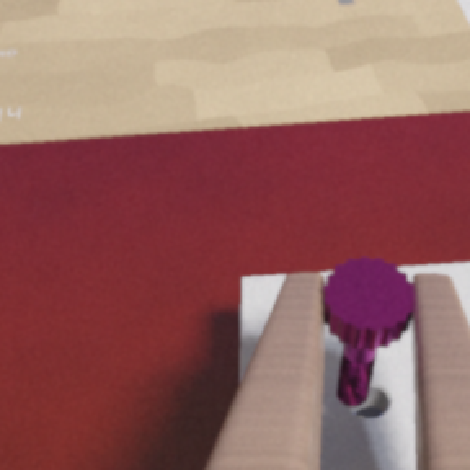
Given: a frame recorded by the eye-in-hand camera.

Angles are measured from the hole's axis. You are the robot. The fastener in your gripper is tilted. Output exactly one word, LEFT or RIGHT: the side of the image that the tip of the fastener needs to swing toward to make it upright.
RIGHT
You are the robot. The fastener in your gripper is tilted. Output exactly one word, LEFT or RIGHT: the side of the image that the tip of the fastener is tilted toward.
LEFT
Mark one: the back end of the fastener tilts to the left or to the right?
right
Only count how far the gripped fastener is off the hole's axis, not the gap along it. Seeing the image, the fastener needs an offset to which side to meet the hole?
The right
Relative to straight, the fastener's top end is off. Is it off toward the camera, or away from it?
toward
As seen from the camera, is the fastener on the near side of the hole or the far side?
near
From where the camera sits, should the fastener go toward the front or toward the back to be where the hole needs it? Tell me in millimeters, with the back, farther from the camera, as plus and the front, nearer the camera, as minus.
+2.3 mm
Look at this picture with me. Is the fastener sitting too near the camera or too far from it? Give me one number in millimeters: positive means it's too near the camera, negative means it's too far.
+2.3 mm
